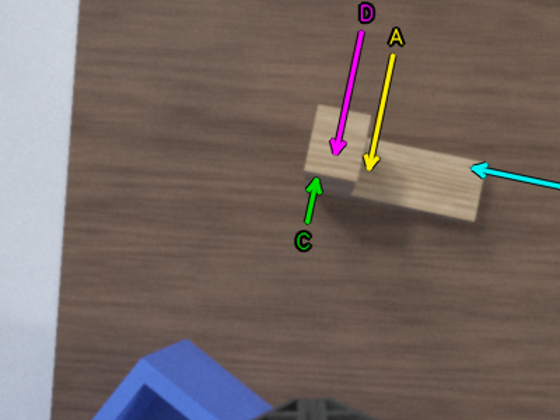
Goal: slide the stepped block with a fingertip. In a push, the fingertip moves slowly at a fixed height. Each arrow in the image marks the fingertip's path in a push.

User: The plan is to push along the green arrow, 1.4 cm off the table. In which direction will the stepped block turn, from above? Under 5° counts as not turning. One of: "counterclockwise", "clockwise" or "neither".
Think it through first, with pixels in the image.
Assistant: The push goes from (307, 222) to (316, 180).
In the image, it goes mostly up.
The center of mass is at (368, 166).
The push's line passes left of the center of mass.
Pushing up, left of the center of mass, turns it clockwise.
Answer: clockwise
